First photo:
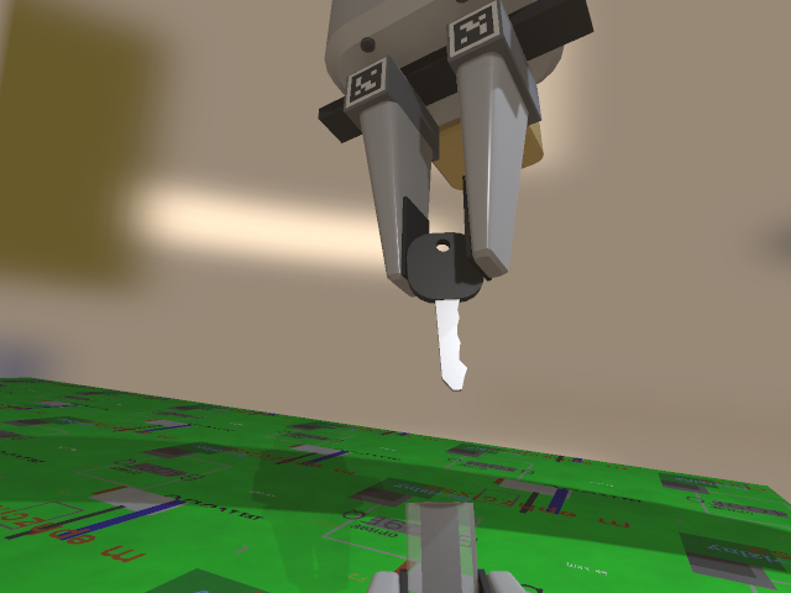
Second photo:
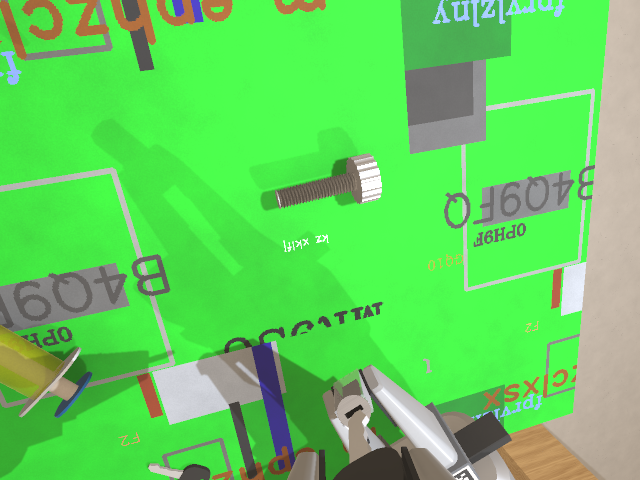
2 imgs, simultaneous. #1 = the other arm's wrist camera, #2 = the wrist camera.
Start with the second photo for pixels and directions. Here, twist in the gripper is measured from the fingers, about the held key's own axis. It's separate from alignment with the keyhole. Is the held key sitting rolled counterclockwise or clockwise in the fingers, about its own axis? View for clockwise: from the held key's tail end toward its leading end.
Counterclockwise
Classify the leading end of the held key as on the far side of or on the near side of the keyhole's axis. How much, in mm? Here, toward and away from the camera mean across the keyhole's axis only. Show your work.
The second photo: leading end at (358, 413), keyhole at (354, 411)
The first photo: leading end at (457, 390), keyhole at (438, 504)
Let g be the gap along the axis, d the offset away from the second photo's camera, and s the offset to the right in the second photo
s ≈ 1.5 mm
In the second photo it looks 0.7 mm out along the axis: 0.44 g + 0.9 d - 0.01 s = 0.7
In the first photo it looks 25.5 mm out along the axis: 1.0 g + 0.06 d + 0.02 s = 25.5
Solving: g = 26.2 mm, d = -12.0 mm
=> Near side, 12.0 mm
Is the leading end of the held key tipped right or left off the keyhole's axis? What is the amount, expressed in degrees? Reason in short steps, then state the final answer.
Leading end at (358, 413)
20 mm back along its center line: (362, 452)
If it were straight, that would be at (364, 450)
The difference has a component of 2.6 px left
At about 3.82 px/mm, that's 2.6 / 3.82 = 0.7 mm
Its tail end leans asin(0.7 / 20) = 2° that way, so its leading end points right
=> Right, 2°
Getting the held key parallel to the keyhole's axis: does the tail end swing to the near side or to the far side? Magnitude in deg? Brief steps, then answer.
If it were straight, the held key would be seen about 27° from end-on
It's seen about 28° from end-on
Its tail end leans 28 - 27 = 1° to the far side, so its leading end points to the near side
=> Near side, 1°
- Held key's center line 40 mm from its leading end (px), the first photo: (443, 249)
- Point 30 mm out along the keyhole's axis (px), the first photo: (433, 361)
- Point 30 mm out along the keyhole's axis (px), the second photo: (360, 458)
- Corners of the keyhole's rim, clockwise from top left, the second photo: (344, 414), (360, 404), (363, 408), (347, 419)
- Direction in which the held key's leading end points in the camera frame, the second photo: [0.05, -0.08, 1.00]
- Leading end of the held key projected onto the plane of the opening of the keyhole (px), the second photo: (353, 379)
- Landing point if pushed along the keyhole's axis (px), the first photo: (464, 507)
